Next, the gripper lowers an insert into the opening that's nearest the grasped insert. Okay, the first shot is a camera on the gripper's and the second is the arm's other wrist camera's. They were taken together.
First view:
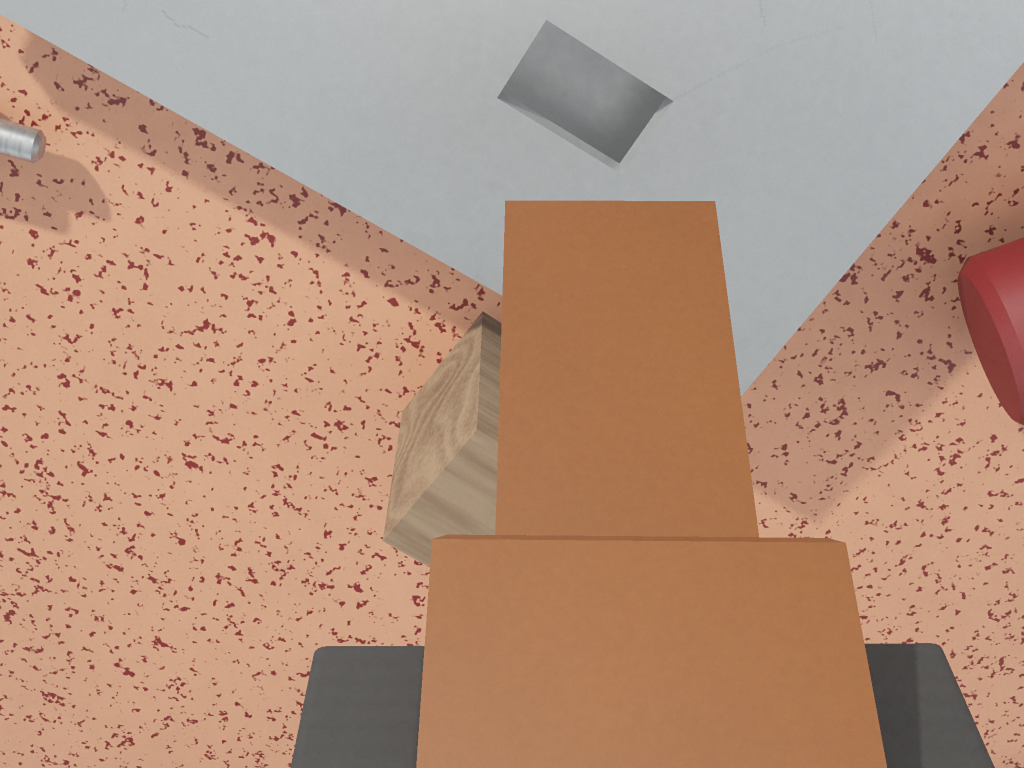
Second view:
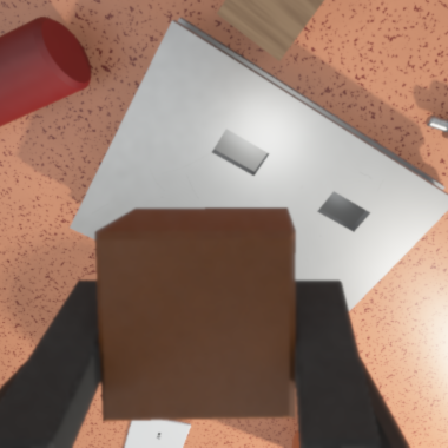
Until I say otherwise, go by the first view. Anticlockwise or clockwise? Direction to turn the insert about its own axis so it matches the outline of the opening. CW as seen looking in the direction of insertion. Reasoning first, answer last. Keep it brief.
Across its leading end, its midline runs from (506, 244) to (708, 244)
Matched to the opening, that would run from (521, 204) to (686, 282)
So it's rolled about 32° anticlockwise
Answer: clockwise
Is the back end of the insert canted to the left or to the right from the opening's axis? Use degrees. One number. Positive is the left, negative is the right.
+5
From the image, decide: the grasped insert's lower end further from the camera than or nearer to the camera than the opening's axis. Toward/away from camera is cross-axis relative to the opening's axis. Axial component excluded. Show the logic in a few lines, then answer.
The first view: leading end at (606, 244), opening at (585, 99)
The second view: leading end at (231, 227), opening at (240, 153)
Let g be the gap along the axis, d the offset away from the first view's camera, and s the offset to the right in the first view
s ≈ -0.3 mm
In the first view it looks 15.2 mm out along the axis: 0.3 g + 0.95 d = 15.2
In the second view it looks 23.8 mm out along the axis: 0.4 g - 0.85 d + 0.33 s = 23.8
Solving: g = 56.1 mm, d = -1.7 mm
Answer: nearer
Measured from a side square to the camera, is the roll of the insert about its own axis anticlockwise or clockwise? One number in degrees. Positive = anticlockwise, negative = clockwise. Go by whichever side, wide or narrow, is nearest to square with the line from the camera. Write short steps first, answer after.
Across its leading end, its midline runs from (506, 244) to (708, 244)
Square to the camera, that would run from (506, 250) to (708, 238)
So it's rolled about 5° clockwise
Answer: -5
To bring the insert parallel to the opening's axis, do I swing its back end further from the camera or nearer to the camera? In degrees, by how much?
nearer, 20°
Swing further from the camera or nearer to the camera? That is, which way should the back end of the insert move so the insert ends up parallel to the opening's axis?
nearer
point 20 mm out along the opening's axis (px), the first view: (593, 145)
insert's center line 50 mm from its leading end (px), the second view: (209, 290)
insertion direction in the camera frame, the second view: [0.00, -0.43, 0.90]
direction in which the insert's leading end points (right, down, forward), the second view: [-0.02, -0.08, 1.00]
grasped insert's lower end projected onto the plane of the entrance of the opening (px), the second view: (242, 156)
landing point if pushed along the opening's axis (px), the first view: (581, 89)
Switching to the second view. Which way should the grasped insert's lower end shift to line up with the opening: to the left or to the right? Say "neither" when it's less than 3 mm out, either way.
neither
